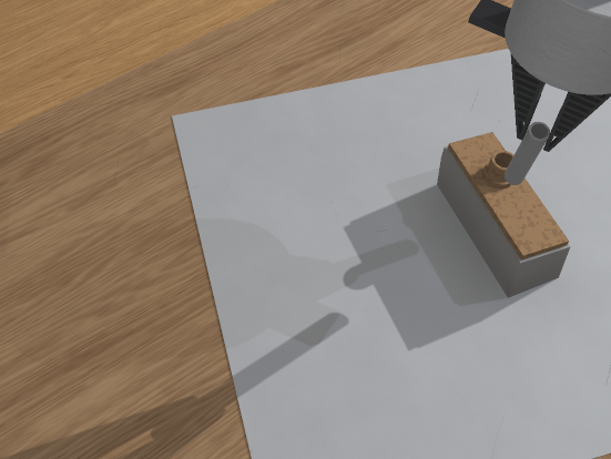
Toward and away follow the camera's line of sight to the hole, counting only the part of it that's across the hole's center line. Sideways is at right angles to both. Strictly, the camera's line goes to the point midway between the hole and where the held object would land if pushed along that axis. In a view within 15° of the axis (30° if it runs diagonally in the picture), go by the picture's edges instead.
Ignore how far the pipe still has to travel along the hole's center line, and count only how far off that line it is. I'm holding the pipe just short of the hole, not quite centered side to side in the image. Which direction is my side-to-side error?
Rightward.
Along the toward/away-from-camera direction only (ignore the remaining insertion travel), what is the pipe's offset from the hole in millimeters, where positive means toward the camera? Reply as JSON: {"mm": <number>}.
{"mm": 20}
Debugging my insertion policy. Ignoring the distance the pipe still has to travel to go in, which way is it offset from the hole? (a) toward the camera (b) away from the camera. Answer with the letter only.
a
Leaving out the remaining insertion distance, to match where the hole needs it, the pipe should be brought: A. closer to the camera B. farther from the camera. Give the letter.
B
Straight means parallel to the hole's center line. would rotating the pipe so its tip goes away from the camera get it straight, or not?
no
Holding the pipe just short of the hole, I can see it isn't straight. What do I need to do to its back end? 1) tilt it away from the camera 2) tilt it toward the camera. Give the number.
1
